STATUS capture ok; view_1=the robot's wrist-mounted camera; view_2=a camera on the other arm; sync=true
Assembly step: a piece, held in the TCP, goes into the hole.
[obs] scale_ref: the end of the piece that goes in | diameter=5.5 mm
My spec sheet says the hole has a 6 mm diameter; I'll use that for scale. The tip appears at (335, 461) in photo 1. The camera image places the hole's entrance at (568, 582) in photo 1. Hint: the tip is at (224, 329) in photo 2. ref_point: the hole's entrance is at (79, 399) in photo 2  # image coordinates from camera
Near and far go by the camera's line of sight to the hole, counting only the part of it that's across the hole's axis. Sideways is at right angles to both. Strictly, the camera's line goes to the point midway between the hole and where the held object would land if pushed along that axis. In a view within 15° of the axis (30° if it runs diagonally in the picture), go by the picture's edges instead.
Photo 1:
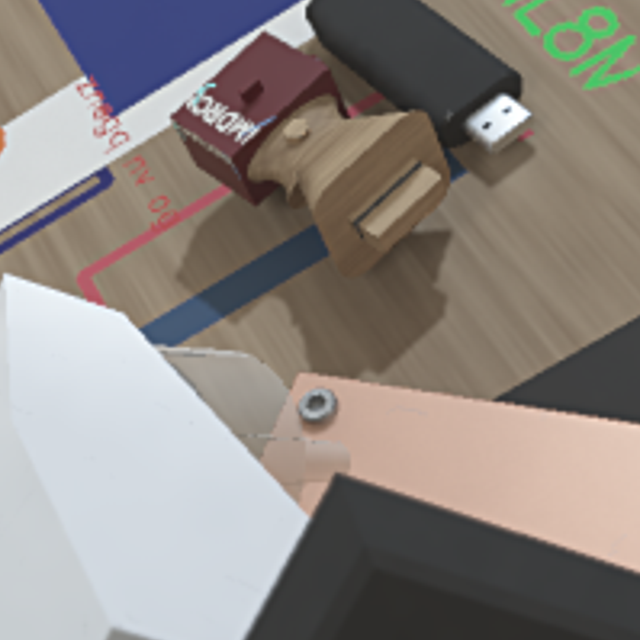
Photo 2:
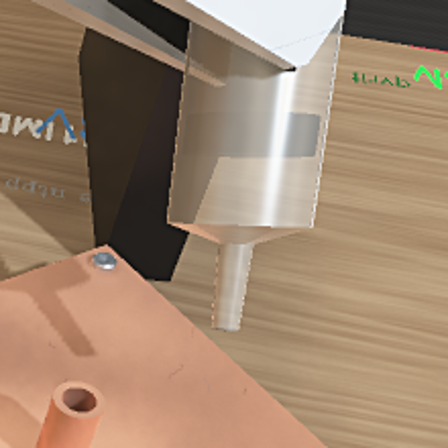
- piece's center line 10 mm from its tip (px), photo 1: (271, 460)
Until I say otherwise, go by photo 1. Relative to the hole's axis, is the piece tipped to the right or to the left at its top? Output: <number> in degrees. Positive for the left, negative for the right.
34.2
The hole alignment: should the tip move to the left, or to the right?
right
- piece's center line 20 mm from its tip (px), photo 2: (240, 207)
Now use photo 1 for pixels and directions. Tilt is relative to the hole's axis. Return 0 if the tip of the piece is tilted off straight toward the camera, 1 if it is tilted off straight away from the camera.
1
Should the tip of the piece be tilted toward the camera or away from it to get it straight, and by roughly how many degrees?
Toward the camera, 14.4°
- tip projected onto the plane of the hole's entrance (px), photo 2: (206, 370)
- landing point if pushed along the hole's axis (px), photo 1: (360, 505)
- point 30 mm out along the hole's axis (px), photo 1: (504, 432)
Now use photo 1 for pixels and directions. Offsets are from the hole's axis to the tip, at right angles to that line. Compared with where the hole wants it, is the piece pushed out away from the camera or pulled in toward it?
Pushed out
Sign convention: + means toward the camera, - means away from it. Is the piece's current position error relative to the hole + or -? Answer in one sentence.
The error is -.
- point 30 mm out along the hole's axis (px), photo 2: (128, 261)
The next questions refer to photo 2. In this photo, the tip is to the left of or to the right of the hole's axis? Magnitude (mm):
right, 17.9 mm
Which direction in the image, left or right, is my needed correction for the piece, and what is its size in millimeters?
Left, 17.9 mm
